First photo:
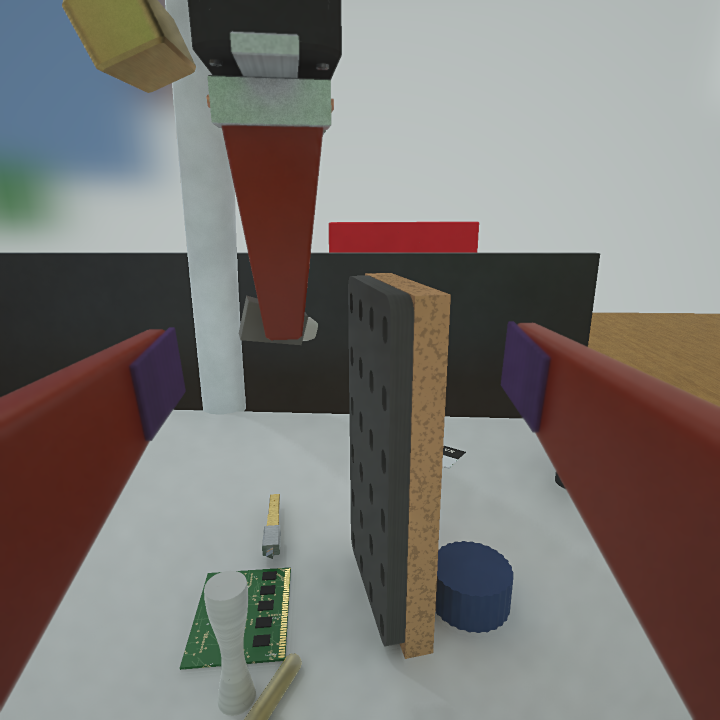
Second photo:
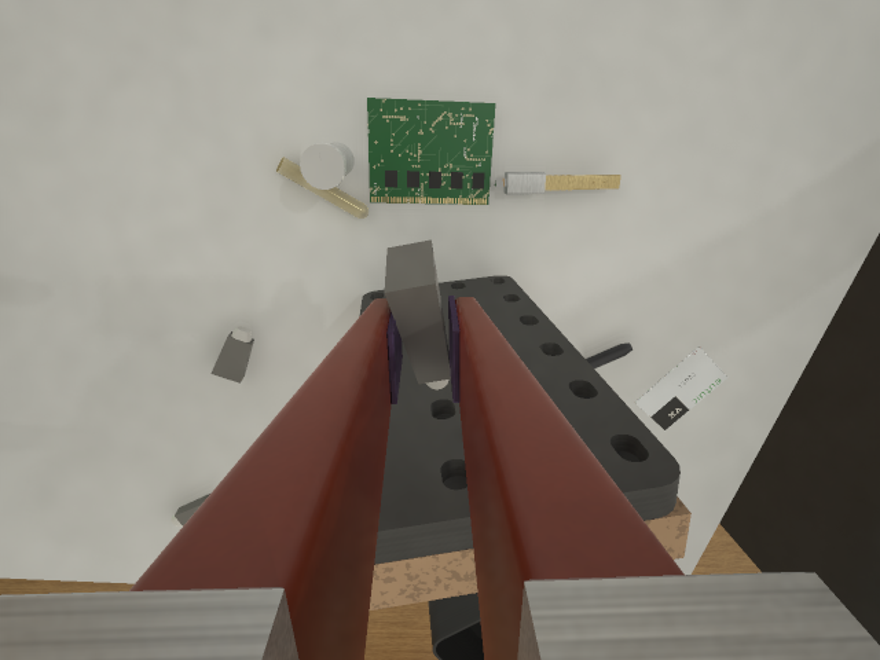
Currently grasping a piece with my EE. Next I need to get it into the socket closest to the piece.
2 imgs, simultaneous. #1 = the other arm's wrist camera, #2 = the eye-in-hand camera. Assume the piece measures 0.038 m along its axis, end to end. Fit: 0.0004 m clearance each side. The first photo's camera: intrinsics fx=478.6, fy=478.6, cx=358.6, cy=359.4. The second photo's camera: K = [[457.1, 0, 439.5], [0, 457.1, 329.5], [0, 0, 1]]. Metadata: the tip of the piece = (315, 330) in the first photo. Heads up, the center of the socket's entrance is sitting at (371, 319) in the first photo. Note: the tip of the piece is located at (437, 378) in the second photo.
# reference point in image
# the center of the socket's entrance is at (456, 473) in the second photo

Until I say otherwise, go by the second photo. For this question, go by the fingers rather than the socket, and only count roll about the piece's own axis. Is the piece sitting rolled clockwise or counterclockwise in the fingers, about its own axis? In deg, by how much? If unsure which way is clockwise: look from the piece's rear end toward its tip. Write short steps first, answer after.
Across its tip, its midline runs from (428, 380) to (447, 376)
Square in the fingers, that would run from (428, 379) to (447, 377)
So it's rolled about 2° counterclockwise
=> 2 degrees counterclockwise

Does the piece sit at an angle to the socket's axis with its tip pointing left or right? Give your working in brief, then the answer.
Tip at (437, 378)
30 mm back along its center line: (416, 292)
If it were straight, that would be at (426, 277)
The difference has a component of 11.2 px left
At about 3.98 px/mm, that's 11.2 / 3.98 = 2.8 mm
Its rear end leans asin(2.8 / 30) = 5° that way, so its tip points right
=> Right

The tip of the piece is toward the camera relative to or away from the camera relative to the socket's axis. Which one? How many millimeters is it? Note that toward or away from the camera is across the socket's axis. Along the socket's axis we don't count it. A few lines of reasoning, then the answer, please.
The second photo: tip at (437, 378), socket at (456, 473)
The first photo: tip at (315, 330), socket at (371, 319)
Let g be the gap along the axis, d the offset away from the second photo's camera, and s the offset to the right in the second photo
s ≈ -2.4 mm
In the second photo it looks 26.2 mm out along the axis: 0.76 g + 0.65 d + 0.01 s = 26.2
In the first photo it looks 4.6 mm across the axis (down is positive): 0.96 d - 0.26 s = 4.6
Solving: g = 31.0 mm, d = 4.1 mm
=> 4.1 mm away

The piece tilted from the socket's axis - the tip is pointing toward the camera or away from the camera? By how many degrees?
15 degrees away

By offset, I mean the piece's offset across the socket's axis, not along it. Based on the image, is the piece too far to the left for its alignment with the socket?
Yes

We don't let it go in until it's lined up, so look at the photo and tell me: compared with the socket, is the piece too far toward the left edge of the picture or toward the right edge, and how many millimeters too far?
Toward the left edge, 2.4 mm
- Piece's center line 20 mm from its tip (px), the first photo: (278, 324)
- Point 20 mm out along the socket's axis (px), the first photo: (335, 320)
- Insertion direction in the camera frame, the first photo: [0.98, -0.07, 0.21]
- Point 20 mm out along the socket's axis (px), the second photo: (450, 418)
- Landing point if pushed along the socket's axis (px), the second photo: (447, 465)
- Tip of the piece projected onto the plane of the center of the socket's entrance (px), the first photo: (372, 327)
